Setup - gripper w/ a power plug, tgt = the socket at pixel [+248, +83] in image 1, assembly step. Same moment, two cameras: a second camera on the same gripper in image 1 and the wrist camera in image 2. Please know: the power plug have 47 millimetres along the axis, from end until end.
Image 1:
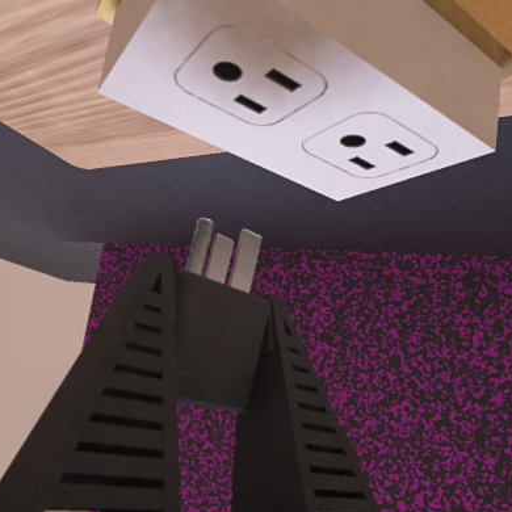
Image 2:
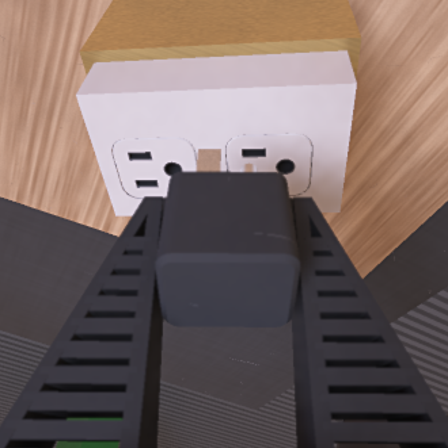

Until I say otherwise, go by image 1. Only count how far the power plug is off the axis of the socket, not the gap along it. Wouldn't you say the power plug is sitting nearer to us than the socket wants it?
No

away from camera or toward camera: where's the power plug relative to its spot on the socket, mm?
away from camera, 24 mm

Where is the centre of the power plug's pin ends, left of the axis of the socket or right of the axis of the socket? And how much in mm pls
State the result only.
0 mm

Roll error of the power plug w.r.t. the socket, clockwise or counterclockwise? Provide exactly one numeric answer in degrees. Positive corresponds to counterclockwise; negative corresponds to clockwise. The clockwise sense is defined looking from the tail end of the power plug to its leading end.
-4

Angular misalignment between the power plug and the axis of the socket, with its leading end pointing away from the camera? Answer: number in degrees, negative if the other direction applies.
-1

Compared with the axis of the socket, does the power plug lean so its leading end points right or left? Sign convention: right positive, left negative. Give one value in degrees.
4
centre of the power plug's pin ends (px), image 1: (223, 228)
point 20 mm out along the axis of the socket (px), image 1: (234, 163)
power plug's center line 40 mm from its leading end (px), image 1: (188, 371)
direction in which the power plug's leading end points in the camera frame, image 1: [0.24, -0.96, 0.12]
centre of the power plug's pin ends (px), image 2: (228, 169)
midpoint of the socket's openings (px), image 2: (268, 167)
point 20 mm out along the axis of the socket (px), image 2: (269, 204)
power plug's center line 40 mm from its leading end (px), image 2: (227, 271)
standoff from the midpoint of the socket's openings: 28 mm
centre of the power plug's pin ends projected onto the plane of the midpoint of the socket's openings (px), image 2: (232, 117)
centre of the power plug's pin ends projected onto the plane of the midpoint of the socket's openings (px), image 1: (239, 135)
